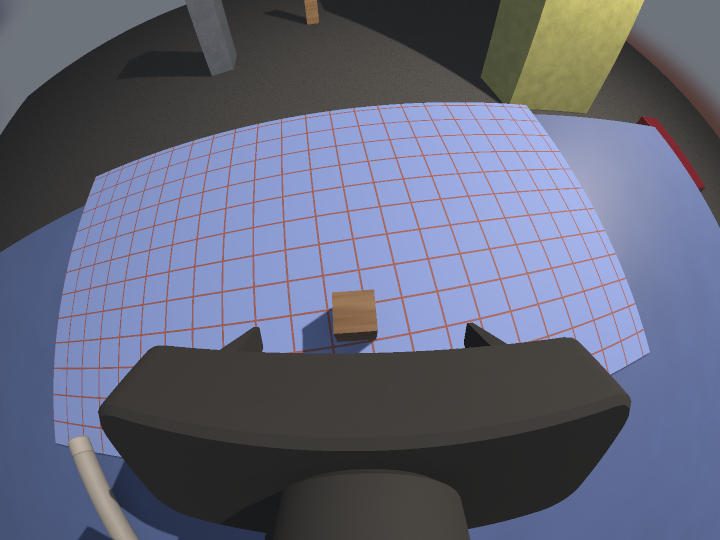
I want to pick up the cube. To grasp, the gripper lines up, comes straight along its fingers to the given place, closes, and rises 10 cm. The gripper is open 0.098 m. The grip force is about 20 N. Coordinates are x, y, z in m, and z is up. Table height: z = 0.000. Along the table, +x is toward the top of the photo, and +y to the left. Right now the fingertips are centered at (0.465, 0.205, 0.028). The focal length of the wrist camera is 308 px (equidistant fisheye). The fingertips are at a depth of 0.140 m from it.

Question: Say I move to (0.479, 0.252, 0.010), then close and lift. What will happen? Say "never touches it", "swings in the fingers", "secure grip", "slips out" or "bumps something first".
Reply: bumps something first

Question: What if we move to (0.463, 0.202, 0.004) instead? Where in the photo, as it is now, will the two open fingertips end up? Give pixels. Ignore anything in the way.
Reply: (279, 349) and (456, 345)
